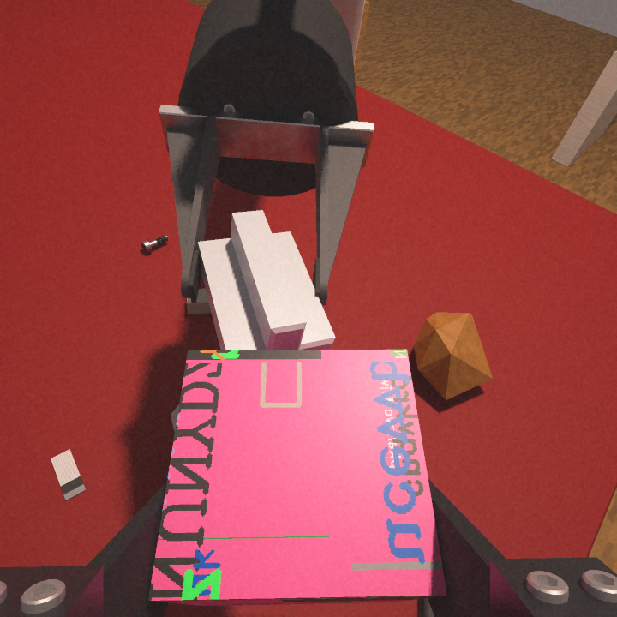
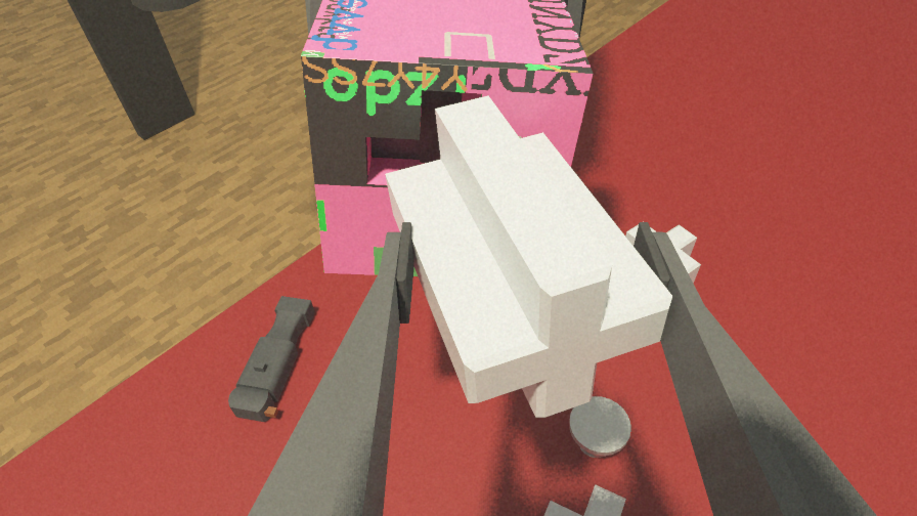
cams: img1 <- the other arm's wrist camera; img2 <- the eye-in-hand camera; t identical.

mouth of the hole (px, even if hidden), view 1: (295, 387)
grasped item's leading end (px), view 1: (283, 359)
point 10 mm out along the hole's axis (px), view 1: (295, 359)
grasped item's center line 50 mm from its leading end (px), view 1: (245, 248)
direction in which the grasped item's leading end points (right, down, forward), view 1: [0.32, 0.78, -0.54]
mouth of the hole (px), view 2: (446, 165)
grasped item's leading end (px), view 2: (465, 170)
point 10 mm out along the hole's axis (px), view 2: (446, 191)
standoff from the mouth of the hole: 7.7 mm
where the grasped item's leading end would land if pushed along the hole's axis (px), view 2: (464, 151)
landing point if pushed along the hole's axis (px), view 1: (282, 382)

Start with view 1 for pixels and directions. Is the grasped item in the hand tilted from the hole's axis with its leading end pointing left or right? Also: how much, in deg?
right, 17°

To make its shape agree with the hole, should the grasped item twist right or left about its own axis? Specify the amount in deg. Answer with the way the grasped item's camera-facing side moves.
left, 9°

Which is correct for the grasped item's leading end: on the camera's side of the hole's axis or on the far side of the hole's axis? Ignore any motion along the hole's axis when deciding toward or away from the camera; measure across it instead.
camera's side

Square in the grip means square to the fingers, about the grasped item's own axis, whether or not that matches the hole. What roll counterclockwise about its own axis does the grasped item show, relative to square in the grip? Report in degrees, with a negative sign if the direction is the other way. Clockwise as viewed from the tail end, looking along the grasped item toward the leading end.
4

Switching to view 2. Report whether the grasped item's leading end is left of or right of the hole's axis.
right

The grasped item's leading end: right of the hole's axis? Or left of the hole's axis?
right
